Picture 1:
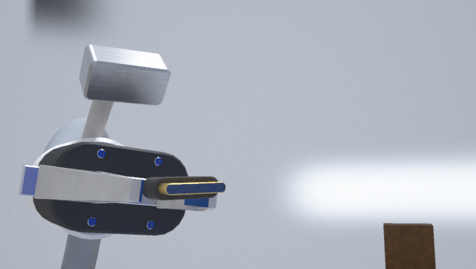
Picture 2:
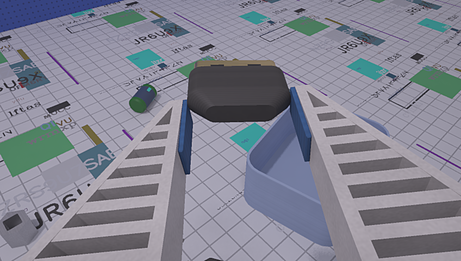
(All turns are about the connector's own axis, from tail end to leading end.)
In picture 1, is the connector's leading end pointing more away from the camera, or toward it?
Toward
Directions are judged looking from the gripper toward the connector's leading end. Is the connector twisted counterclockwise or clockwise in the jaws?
Clockwise
